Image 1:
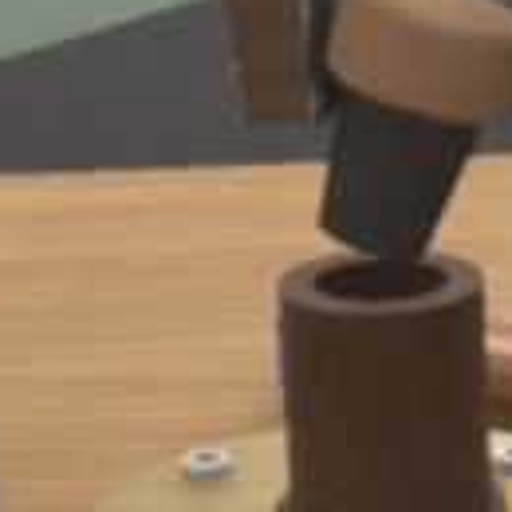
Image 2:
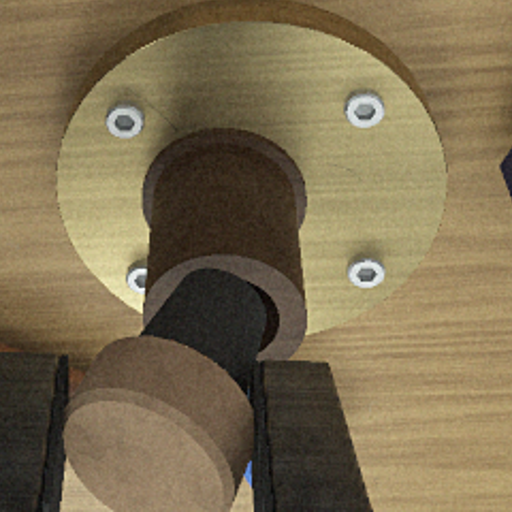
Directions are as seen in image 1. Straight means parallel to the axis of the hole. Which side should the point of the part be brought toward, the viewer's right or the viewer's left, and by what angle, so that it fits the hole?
The viewer's right, 19°
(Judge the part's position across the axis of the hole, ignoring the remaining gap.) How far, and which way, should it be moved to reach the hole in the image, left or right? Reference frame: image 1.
0.8 mm right
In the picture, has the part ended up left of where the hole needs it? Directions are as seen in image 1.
Yes
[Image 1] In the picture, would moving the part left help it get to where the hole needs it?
No
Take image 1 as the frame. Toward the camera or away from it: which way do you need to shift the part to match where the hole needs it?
Away
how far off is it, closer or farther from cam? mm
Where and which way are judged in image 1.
closer, 10.2 mm
